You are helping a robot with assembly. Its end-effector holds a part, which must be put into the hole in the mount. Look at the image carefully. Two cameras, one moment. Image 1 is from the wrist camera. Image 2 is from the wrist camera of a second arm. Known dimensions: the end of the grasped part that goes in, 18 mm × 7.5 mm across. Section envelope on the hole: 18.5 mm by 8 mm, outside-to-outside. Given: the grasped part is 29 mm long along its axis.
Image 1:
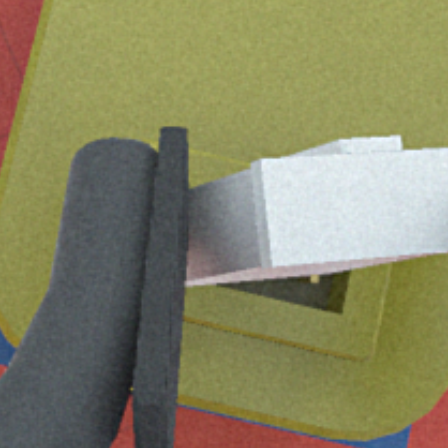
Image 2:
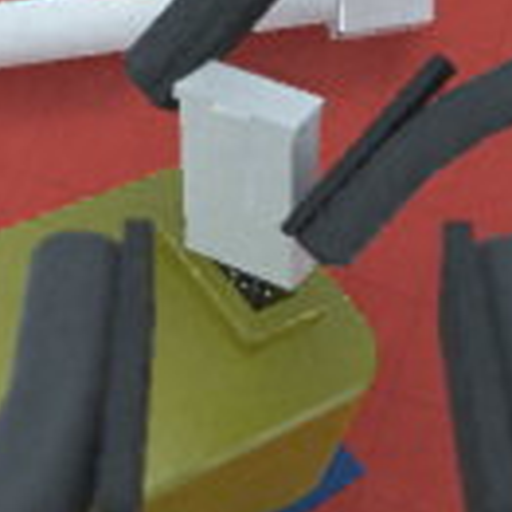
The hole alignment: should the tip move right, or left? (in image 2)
Left
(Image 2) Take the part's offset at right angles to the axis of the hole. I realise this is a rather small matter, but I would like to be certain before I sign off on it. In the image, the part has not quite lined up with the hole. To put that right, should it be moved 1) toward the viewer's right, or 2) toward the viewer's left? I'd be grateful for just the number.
2
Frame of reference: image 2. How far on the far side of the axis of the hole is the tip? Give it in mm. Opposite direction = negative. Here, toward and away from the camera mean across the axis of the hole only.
-2
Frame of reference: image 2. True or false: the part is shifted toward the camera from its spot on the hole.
True
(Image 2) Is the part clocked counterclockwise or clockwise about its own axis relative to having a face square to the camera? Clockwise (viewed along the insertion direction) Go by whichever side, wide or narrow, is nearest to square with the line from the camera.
Clockwise
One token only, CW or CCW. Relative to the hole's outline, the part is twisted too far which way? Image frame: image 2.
CCW
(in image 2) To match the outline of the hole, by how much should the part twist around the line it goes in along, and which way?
Clockwise, 18°.
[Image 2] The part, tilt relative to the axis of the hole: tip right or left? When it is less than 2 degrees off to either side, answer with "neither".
Right
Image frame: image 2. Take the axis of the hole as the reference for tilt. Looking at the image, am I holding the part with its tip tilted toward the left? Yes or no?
No
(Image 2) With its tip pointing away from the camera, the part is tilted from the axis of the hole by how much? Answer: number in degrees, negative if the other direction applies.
-4
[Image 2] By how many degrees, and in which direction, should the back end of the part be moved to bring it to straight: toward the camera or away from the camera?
4°, toward the camera
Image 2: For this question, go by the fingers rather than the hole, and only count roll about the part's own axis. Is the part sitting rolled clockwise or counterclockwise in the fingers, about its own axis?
Counterclockwise
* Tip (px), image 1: [234, 239]
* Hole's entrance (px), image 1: [254, 249]
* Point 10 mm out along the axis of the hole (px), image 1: [265, 246]
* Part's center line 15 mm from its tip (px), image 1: [304, 222]
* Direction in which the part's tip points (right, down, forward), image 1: [-0.39, 0.27, 0.88]
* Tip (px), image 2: [251, 255]
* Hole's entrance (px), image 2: [238, 257]
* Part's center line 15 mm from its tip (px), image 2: [250, 172]
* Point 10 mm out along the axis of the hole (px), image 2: [257, 212]
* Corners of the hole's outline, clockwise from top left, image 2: [181, 221], [222, 205], [297, 294], [255, 313]
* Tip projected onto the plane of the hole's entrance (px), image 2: [246, 269]
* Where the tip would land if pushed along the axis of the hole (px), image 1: [231, 241]
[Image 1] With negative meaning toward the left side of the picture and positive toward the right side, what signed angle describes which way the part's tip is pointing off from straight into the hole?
-19°
